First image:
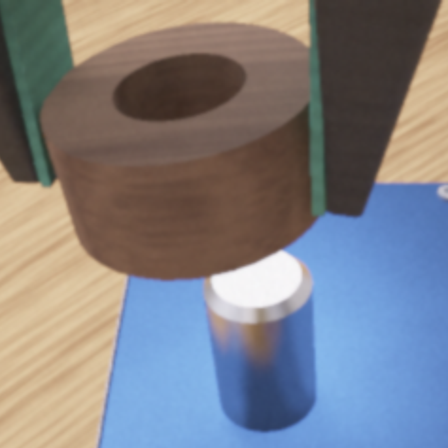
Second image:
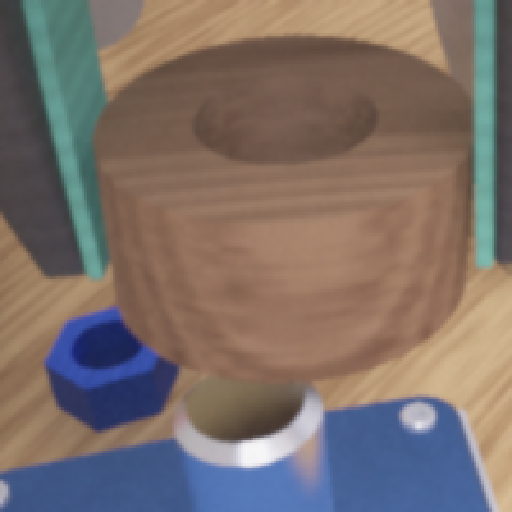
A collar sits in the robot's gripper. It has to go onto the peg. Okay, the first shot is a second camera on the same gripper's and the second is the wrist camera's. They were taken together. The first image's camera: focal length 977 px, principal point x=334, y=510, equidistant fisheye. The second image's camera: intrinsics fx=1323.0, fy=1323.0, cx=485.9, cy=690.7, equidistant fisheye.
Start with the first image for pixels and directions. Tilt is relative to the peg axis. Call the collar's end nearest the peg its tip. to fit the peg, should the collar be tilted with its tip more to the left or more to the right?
left
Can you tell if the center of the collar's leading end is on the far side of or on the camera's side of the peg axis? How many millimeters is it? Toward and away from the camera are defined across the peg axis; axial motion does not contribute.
0.0 mm
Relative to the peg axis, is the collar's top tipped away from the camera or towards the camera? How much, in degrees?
1° away
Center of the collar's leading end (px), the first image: x=200, y=196
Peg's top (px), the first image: x=256, y=276
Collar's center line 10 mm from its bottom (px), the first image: x=187, y=130
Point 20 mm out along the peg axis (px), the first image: x=245, y=153
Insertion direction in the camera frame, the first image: [0.01, 0.57, 0.82]
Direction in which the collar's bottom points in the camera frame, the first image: [0.07, 0.57, 0.82]
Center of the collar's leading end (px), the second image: x=290, y=271
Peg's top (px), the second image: x=245, y=401
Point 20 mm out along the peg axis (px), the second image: x=219, y=235
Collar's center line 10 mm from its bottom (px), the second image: x=287, y=179
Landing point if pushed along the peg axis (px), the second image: x=303, y=386
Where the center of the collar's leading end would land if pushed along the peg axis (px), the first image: x=212, y=281
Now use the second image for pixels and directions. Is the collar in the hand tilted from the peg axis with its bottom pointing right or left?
Left
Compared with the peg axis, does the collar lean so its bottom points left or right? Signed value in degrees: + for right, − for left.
-3
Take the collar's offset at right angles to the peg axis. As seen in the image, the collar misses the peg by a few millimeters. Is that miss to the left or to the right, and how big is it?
To the right, 5.8 mm
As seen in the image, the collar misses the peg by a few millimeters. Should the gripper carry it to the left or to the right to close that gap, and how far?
To the left, 5.8 mm
